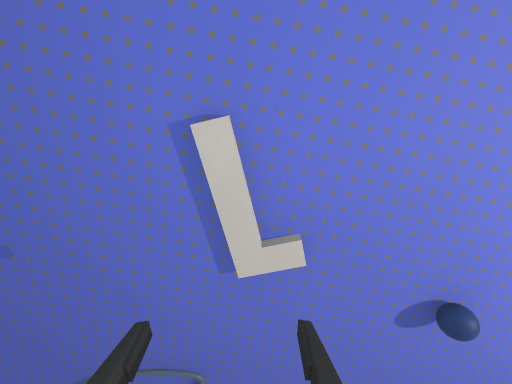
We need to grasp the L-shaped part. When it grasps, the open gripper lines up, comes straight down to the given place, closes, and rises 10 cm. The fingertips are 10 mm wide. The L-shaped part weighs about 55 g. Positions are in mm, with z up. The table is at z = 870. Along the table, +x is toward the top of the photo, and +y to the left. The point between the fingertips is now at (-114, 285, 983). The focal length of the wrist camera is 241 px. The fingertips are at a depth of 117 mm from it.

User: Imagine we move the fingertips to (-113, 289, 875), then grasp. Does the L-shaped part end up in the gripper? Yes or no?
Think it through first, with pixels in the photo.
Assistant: Open fingertips: (195, 220) and (273, 220)
Their height above the table: 5 mm
Way in: clear.
The fingers overlap it by 6 mm from their tips.
Width at the pads: 31 mm
Once gripped, the pads press on it about 10° from head-on.
Weight: about 55 g
Center of mass: (244, 215), 8 mm horizontally from the middle of where it's gripped
The pads can hold that.
Answer: Yes
